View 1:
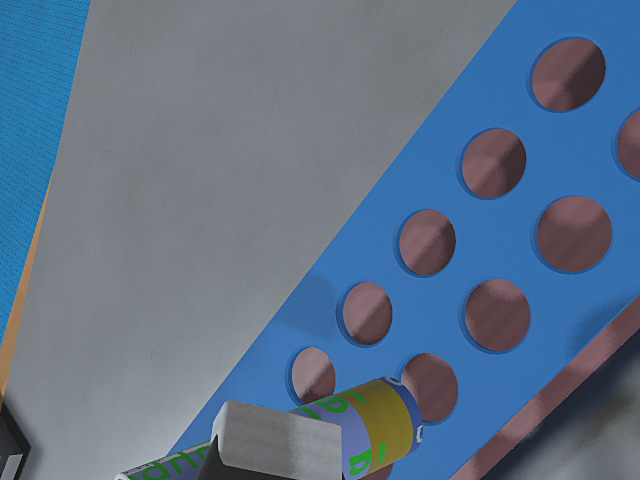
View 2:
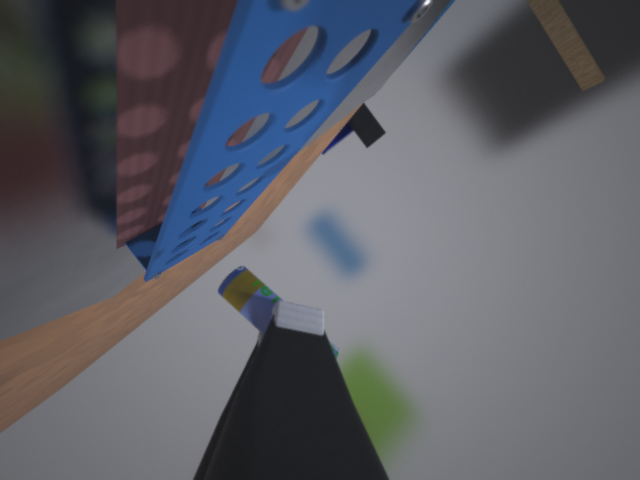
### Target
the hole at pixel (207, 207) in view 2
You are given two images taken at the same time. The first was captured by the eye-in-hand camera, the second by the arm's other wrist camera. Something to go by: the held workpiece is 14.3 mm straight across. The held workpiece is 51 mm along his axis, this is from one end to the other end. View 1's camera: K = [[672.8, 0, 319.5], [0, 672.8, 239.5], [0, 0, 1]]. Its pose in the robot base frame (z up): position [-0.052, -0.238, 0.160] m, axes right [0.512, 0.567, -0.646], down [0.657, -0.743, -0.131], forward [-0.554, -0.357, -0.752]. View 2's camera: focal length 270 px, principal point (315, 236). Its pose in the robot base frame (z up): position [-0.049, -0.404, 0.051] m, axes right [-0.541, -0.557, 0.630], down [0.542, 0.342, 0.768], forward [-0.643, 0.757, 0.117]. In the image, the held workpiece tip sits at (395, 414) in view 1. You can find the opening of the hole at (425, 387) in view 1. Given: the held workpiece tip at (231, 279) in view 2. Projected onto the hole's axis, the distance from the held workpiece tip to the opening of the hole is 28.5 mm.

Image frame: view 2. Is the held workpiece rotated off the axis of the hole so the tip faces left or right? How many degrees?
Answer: left, 11°

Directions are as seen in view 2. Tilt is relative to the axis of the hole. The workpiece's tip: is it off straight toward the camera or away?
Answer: Away, by 17°.

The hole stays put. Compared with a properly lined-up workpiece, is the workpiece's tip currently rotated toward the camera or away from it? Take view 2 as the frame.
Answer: The tip is rotated 17° away from the camera.
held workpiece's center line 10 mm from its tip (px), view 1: (353, 432)
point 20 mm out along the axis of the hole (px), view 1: (377, 397)
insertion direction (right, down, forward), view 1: [0.60, 0.08, 0.79]
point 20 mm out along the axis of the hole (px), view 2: (237, 248)
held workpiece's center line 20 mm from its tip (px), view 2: (268, 312)
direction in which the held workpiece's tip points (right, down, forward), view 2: [-0.77, -0.62, 0.17]
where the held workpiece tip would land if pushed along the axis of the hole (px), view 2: (187, 221)
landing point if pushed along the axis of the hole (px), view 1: (463, 397)
